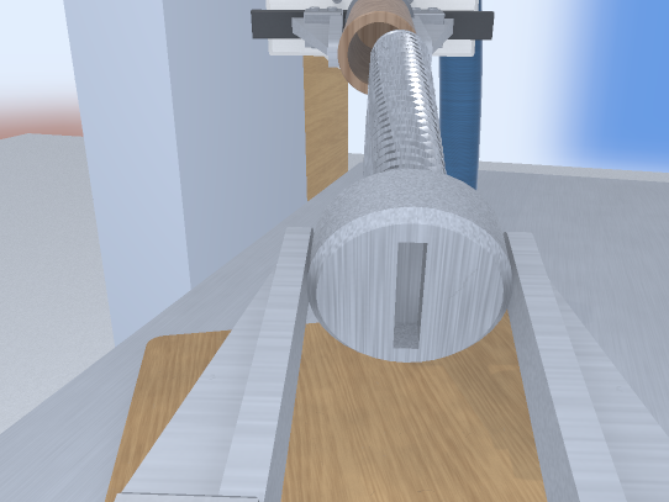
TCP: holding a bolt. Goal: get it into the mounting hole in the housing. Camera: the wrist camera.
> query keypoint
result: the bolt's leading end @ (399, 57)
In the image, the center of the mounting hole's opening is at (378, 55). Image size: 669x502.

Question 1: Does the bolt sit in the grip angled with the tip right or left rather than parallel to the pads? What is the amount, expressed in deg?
0°
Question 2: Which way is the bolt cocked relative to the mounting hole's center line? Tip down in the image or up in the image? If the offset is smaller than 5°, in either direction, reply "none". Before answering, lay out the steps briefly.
Tip at (399, 57)
50 mm back along its center line: (402, 126)
If it were straight, that would be at (404, 93)
The difference has a component of 34.0 px down in the image
At about 3.71 px/mm, that's 34.0 / 3.71 = 9.2 mm
Its back end leans asin(9.2 / 50) = 11° that way, so its tip points up in the image
=> Up
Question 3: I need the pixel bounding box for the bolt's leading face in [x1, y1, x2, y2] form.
[372, 30, 426, 83]
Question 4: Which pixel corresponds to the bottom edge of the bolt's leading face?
(398, 83)
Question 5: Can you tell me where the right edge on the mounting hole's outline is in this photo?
(410, 55)
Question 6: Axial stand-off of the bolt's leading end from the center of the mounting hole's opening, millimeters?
Unclear from nearly end-on: about 0 to 8 mm. A side view would settle it.
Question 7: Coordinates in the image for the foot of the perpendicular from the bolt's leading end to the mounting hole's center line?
(378, 56)
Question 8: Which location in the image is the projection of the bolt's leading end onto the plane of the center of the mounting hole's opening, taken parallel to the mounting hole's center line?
(399, 56)
